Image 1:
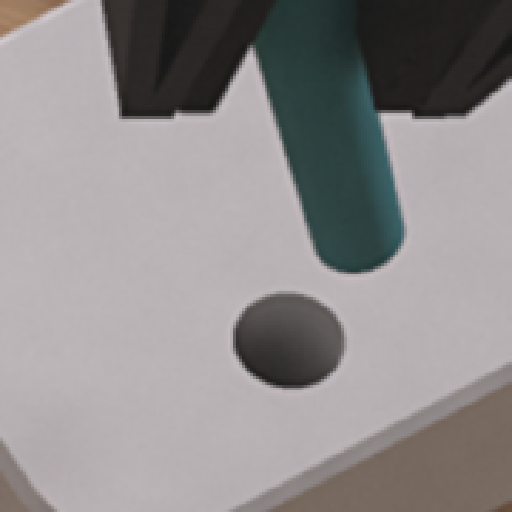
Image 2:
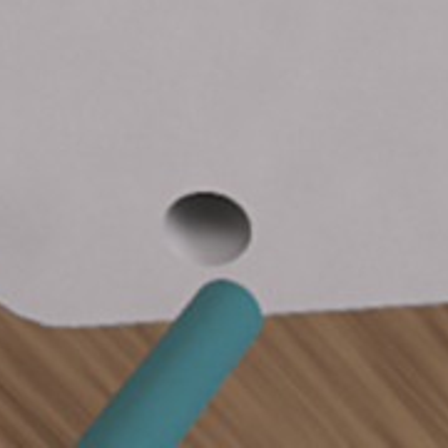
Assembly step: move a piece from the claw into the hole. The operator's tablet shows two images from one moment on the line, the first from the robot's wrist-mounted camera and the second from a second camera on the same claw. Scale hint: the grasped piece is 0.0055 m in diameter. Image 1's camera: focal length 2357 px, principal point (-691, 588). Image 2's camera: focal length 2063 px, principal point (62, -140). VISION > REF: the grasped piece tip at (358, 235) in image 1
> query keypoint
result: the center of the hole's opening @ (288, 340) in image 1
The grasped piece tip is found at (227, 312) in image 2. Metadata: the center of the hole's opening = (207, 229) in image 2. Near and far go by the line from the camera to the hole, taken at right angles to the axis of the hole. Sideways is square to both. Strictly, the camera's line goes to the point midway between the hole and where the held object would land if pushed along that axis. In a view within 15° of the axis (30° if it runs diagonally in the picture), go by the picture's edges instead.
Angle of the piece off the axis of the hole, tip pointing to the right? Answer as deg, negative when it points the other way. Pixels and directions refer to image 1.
17
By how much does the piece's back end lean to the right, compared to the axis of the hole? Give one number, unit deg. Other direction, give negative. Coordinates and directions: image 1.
-17
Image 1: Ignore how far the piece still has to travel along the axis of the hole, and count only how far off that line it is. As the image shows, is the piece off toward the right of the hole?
Yes
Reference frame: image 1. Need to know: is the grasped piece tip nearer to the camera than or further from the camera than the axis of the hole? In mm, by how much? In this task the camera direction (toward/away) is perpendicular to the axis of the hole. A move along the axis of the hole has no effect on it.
2.4 mm further
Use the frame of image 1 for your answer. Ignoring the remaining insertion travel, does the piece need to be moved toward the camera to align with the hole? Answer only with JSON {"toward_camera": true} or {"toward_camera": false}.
{"toward_camera": true}
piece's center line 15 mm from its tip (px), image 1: (328, 122)
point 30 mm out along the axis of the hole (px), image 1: (400, 116)
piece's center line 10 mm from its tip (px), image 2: (179, 375)
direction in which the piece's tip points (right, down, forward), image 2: [0.42, -0.26, 0.87]
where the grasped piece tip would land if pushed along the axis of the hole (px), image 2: (236, 221)
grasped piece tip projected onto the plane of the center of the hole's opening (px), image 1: (316, 317)
